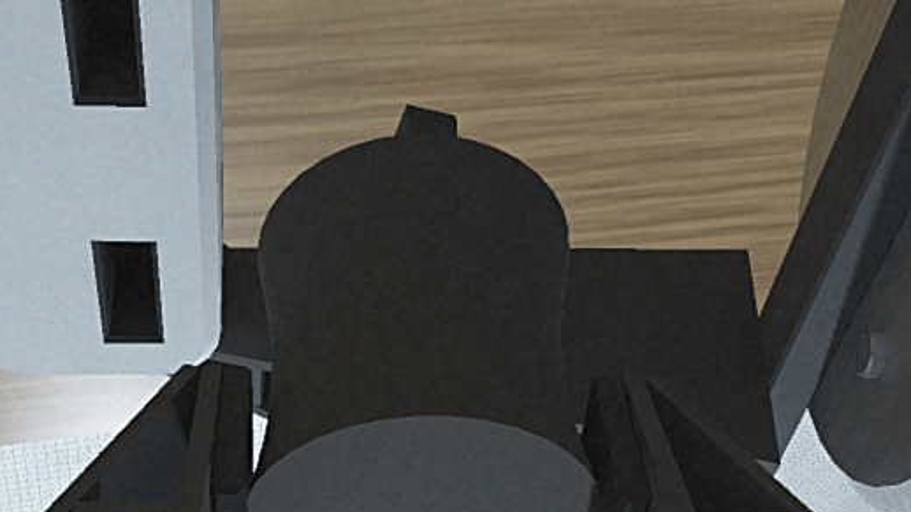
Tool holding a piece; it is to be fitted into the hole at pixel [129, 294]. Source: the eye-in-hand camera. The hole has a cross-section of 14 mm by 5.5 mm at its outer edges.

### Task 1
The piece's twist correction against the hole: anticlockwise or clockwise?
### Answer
The twist correction is anticlockwise.
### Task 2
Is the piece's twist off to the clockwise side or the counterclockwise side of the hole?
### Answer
clockwise
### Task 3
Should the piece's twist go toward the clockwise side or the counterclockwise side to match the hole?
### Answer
counterclockwise
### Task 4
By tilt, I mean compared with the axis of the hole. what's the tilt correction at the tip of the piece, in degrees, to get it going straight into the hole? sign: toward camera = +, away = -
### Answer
-3°
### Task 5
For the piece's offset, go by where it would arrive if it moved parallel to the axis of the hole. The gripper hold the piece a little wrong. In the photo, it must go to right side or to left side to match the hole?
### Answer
Left side
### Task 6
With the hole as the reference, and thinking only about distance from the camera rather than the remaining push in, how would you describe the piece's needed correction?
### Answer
Further from the camera
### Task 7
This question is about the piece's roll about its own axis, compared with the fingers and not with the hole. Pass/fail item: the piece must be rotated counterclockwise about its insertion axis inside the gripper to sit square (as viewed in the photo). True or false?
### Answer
True
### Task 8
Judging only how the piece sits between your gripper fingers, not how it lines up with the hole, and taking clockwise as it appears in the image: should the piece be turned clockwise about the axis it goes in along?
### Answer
No
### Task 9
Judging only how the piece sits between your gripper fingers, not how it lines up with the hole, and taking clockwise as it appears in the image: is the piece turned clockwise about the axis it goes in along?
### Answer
Yes
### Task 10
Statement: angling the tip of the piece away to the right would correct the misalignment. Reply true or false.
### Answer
false
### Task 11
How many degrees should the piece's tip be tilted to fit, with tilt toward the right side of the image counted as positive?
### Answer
-2°
